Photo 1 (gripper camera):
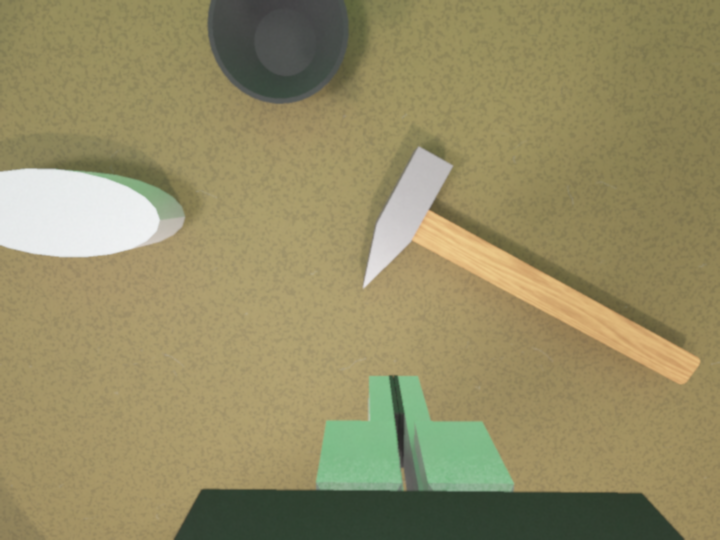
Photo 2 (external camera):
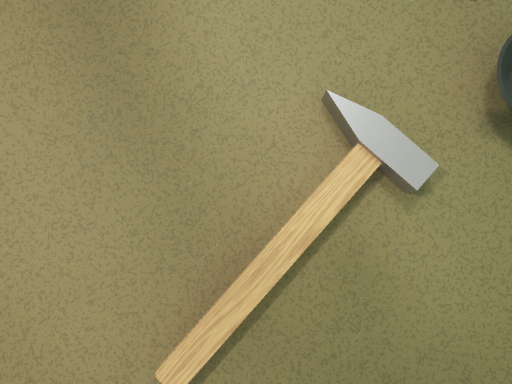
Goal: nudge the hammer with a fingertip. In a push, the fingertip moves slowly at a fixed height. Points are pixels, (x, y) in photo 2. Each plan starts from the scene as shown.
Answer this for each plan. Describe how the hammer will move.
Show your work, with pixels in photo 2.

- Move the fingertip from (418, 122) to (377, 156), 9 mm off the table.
Center of mass: (367, 161)
Looking along the push, its line passes 3 mm left of the center of mass.
That leaves almost no lever to turn it.
Answer: It slides along with almost no turn.

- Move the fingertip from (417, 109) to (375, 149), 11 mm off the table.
Center of mass: (367, 161)
Looking along the push, its line passes 2 mm right of the center of mass.
That leaves almost no lever to turn it.
Answer: It slides along with almost no turn.
